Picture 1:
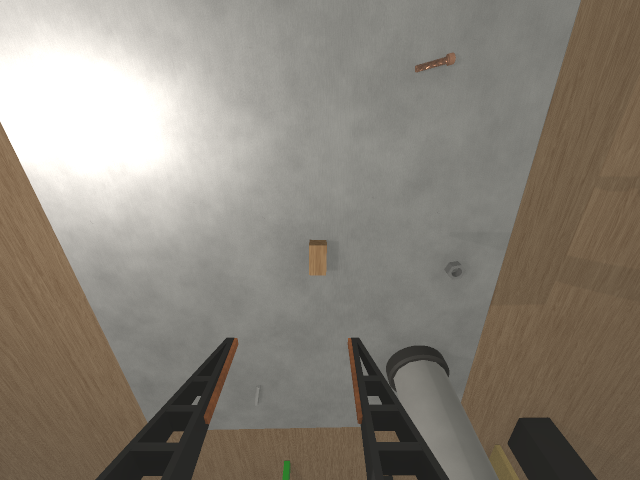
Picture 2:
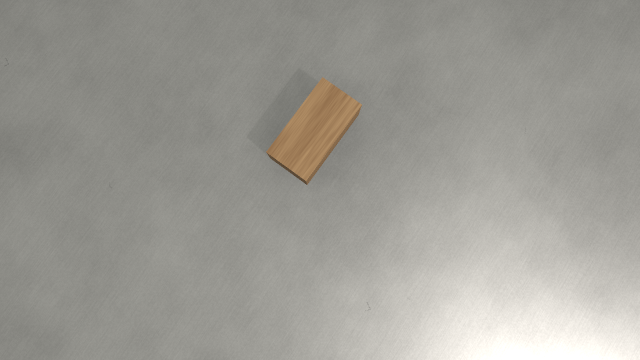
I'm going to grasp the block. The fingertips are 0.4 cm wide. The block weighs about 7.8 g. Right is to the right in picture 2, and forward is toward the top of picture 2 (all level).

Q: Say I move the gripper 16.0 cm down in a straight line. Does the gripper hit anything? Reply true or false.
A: false
